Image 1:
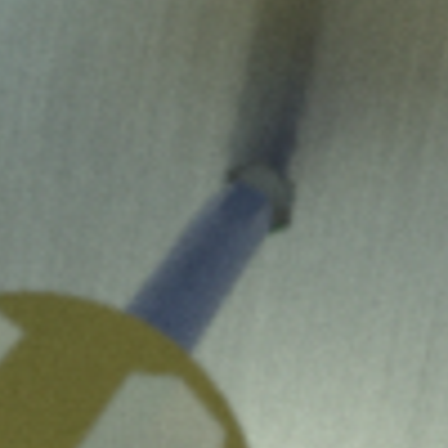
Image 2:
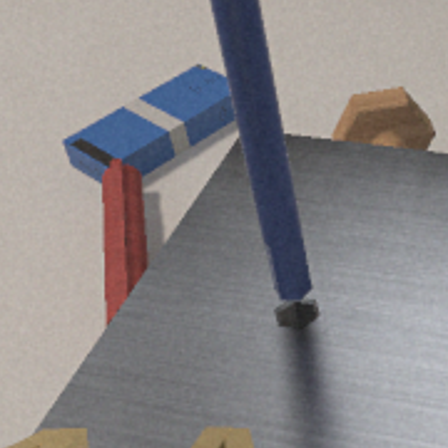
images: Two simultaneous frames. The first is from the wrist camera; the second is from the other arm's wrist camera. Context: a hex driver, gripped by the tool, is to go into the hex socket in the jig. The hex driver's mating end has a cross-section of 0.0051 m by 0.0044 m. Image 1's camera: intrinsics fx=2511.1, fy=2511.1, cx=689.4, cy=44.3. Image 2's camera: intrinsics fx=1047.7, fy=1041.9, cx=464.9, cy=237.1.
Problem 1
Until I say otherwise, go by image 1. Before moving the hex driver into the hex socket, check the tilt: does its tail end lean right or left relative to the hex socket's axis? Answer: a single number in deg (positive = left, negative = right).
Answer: 0
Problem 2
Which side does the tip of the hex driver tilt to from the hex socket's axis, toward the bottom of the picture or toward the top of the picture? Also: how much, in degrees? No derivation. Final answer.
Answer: 0°
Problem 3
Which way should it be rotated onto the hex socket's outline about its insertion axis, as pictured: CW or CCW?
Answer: CW
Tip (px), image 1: (240, 212)
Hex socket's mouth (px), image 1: (255, 200)
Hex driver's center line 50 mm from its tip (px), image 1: (92, 426)
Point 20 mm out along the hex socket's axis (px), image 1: (211, 268)
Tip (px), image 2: (293, 290)
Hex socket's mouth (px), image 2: (297, 312)
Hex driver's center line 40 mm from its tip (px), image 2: (240, 26)
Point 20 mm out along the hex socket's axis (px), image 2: (273, 199)
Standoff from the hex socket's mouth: 3.7 mm
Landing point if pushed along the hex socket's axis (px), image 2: (297, 310)
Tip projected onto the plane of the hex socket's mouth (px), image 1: (248, 200)
